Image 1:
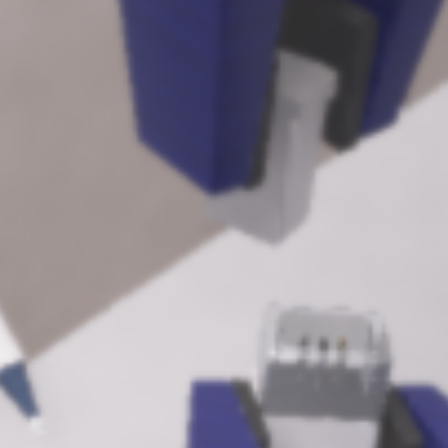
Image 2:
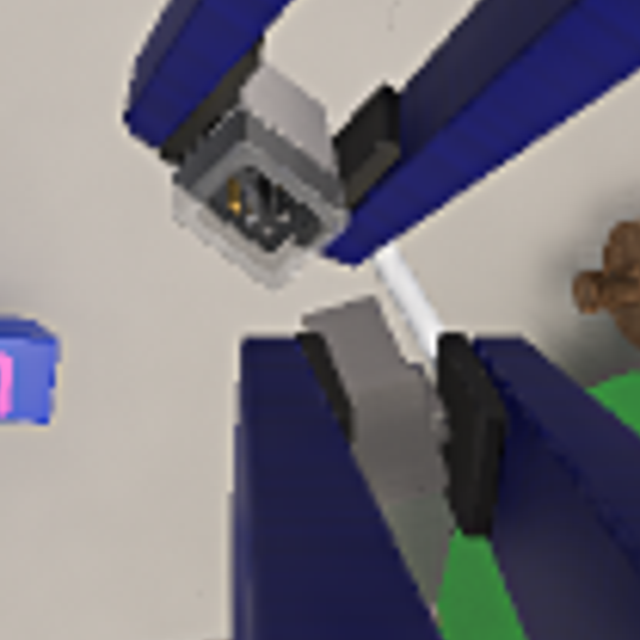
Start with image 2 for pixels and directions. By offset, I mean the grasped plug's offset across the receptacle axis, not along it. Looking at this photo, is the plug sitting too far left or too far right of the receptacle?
It's sitting too far right.

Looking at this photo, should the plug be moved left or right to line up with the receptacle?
It should be moved left.

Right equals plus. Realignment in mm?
-5.9 mm

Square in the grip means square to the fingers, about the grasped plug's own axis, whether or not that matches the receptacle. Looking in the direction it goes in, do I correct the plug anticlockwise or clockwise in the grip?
clockwise

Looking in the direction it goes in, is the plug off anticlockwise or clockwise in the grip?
anticlockwise

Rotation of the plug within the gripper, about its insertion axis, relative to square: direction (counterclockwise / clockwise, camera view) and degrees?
counterclockwise, 18.9°

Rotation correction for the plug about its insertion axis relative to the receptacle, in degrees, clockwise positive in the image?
-33.5

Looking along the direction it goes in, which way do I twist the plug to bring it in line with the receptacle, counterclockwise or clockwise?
Twist it 33.5° counterclockwise.

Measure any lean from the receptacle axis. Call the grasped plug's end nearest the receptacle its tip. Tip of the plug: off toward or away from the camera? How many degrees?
Away, 4.0°

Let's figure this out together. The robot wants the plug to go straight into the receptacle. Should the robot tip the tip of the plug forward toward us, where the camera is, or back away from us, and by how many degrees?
Forward toward us, 4.0 degrees.

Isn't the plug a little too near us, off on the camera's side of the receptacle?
No

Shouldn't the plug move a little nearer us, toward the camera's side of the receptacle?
Yes

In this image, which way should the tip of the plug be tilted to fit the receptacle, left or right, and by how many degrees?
Right, 5.7 degrees

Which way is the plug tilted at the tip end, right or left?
Left

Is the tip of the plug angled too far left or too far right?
Too far left
